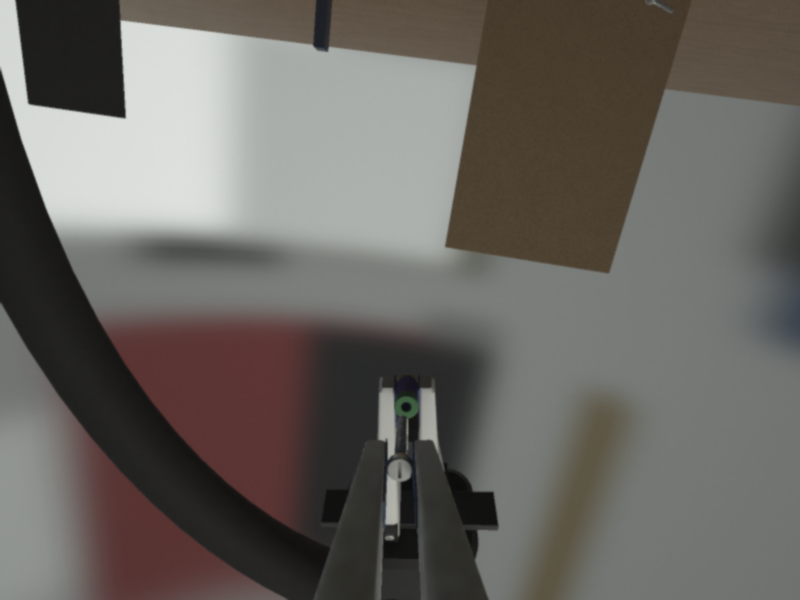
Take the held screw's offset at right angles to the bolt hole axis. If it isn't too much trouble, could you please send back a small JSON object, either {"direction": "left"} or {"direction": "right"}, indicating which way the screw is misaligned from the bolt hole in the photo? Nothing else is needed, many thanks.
{"direction": "left"}
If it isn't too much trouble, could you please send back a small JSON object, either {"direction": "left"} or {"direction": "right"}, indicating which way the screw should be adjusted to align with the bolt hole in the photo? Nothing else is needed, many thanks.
{"direction": "right"}
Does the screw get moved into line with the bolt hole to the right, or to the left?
right
